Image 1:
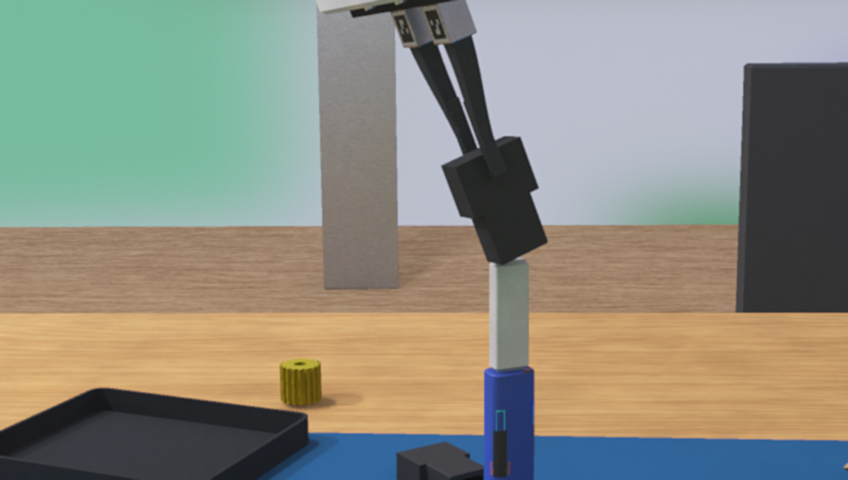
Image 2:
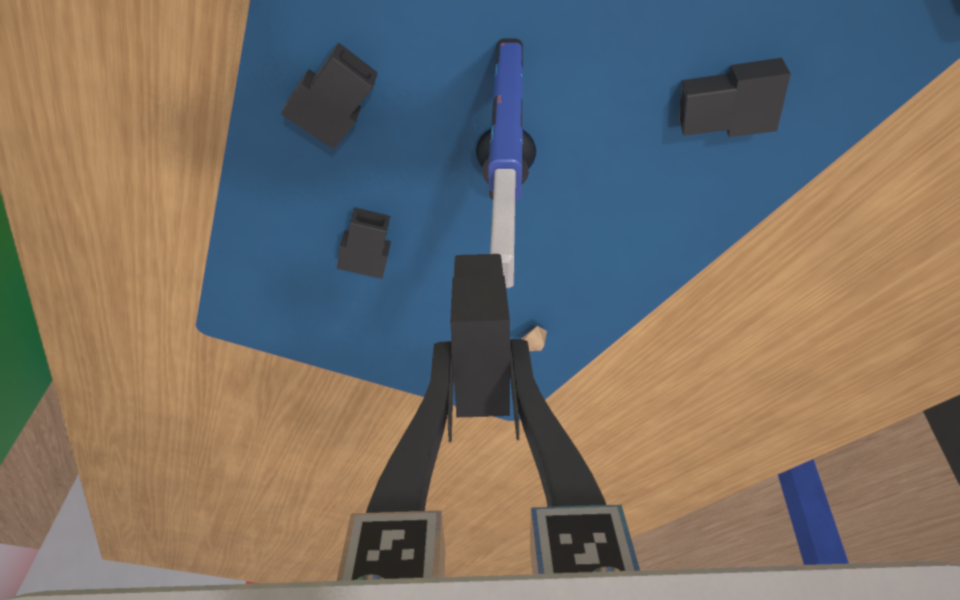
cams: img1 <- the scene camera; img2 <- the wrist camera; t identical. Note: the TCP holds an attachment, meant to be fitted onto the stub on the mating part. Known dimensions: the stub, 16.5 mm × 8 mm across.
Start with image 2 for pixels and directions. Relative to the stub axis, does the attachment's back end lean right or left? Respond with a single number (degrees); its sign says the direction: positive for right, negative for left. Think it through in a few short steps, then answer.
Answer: Leading end at (478, 285)
30 mm back along its center line: (480, 335)
If it were straight, that would be at (473, 360)
The difference has a component of 5.9 px right
At about 3.35 px/mm, that's 5.9 / 3.35 = 1.8 mm
Its back end leans asin(1.8 / 30) = 3° that way, so its leading end points left
So: +3

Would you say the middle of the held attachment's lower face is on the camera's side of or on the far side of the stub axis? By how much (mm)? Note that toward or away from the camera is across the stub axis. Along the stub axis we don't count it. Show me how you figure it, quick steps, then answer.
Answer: Image 2: leading end at (478, 285), stub at (501, 275)
Image 1: leading end at (517, 252), stub at (509, 259)
Let g be the gap along the axis, d the offset away from image 2's camera, and s the offset to the right in image 2
s ≈ -7.6 mm
In image 2 it looks 3.6 mm out along the axis: 0.74 g + 0.67 d + 0.02 s = 3.6
In image 1 it looks 3.6 mm across the axis (right is positive): 0.91 d - 0.41 s = 3.6
Solving: g = 4.6 mm, d = 0.5 mm
So: 0.5 mm to the far side

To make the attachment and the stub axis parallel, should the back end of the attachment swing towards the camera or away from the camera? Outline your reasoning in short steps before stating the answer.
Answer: If it were straight, the attachment would be seen about 49° from end-on
It's seen about 29° from end-on
Its back end leans 49 - 29 = 20° towards the camera, so its leading end points away from the camera
So: Away

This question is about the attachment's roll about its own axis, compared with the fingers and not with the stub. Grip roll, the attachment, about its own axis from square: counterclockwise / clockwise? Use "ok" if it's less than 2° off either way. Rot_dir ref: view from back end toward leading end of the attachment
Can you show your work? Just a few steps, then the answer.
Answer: Across its leading end, its midline runs from (456, 286) to (501, 284)
Square in the fingers, that would run from (456, 286) to (501, 284)
So it's rolled about 0°
So: ok
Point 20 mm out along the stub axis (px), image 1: (509, 213)
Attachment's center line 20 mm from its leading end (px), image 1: (502, 209)
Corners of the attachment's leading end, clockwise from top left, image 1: (486, 261), (532, 238), (549, 242), (502, 265)
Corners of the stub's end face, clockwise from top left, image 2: (494, 262), (508, 262), (508, 288), (495, 288)
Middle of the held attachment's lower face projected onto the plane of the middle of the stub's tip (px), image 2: (479, 275)
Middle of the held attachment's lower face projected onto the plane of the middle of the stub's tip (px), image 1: (517, 262)

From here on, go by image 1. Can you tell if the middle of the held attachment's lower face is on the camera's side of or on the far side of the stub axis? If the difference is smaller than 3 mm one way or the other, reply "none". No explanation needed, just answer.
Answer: Camera's side

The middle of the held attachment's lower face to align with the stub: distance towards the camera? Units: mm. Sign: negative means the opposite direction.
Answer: -6.7
